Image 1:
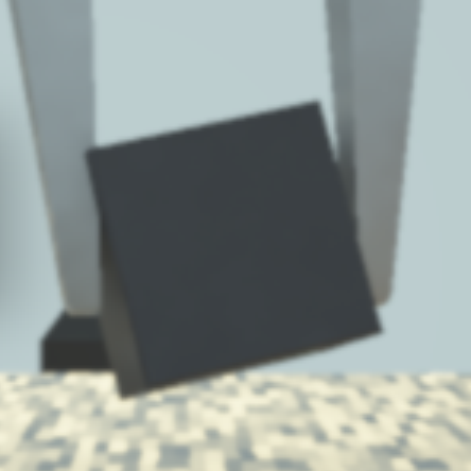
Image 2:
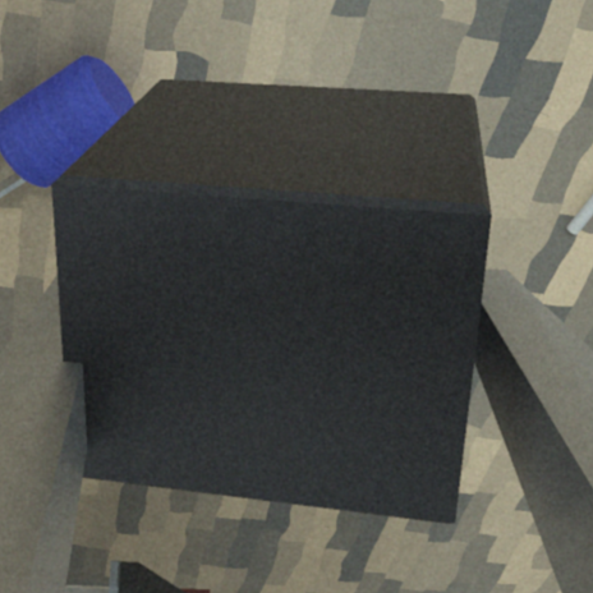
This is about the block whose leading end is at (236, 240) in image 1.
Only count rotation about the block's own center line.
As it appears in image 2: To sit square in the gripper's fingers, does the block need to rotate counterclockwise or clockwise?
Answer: counterclockwise

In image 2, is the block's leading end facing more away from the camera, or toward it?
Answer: away
